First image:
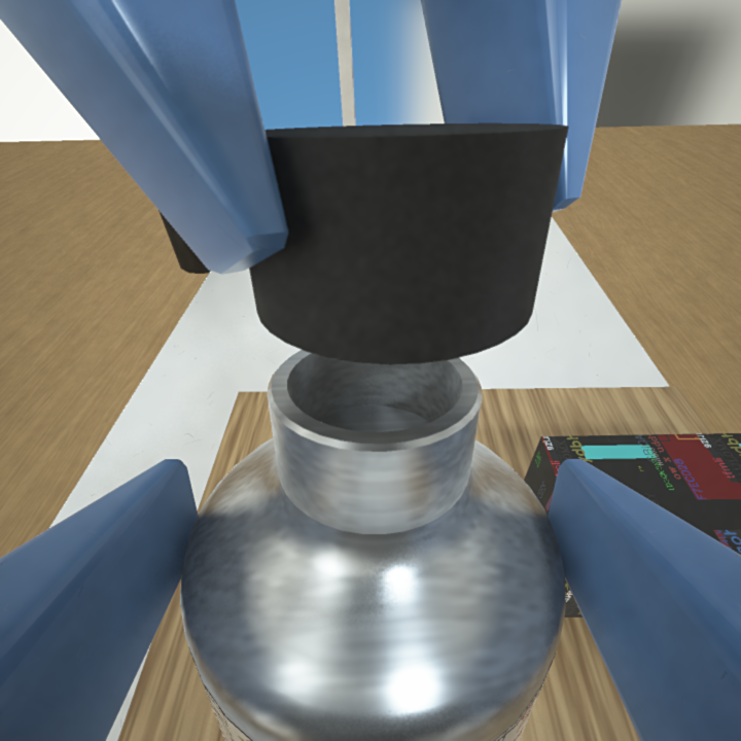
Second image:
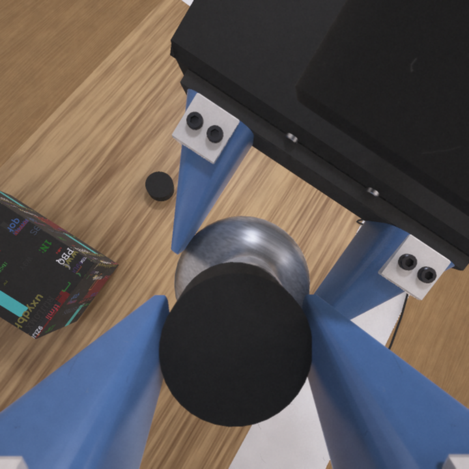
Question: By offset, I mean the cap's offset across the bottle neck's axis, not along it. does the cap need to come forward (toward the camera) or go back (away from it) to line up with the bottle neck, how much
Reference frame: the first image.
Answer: forward, 2.9 mm
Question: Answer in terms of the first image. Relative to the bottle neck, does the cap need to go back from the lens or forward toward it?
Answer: Forward toward the lens, 2.9 mm.
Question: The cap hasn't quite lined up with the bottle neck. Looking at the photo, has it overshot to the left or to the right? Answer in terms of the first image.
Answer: It has overshot to the right.
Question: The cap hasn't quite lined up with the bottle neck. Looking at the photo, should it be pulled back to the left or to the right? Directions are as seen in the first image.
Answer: It should be pulled back to the left.
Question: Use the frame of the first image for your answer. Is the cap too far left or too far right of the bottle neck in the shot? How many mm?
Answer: Right, 2.1 mm
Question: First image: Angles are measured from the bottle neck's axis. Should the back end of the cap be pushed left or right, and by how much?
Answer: Right, 2°
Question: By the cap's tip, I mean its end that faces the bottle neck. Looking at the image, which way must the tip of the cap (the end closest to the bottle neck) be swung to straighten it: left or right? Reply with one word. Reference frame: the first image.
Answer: left
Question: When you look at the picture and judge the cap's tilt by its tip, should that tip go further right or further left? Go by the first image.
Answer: The tip should go further left.
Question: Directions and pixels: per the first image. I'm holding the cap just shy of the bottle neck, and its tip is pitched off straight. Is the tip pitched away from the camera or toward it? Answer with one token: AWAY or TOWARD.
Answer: AWAY
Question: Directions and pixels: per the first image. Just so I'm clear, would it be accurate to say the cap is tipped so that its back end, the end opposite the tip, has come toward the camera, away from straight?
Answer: Yes
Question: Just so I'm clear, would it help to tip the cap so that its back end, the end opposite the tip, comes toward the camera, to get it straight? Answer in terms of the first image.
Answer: No
